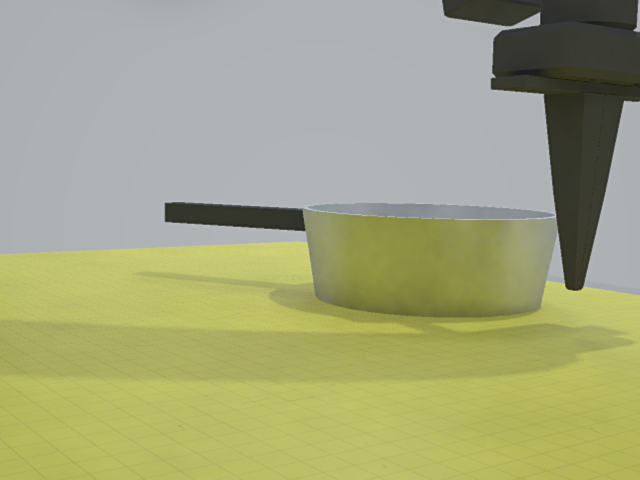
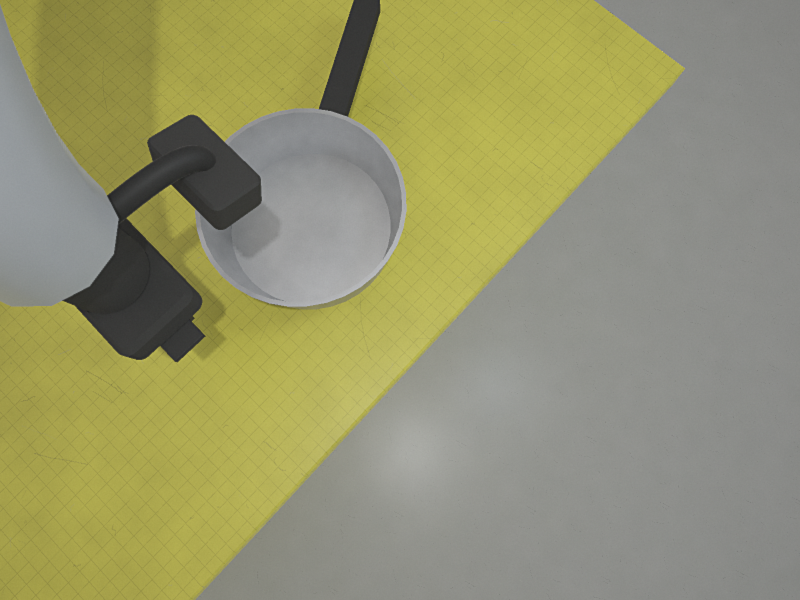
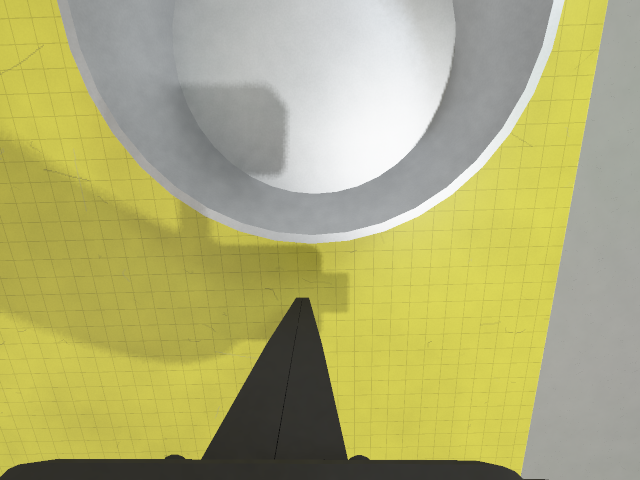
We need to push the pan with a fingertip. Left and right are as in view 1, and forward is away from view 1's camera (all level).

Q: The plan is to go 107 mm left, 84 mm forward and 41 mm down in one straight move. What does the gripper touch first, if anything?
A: The pan
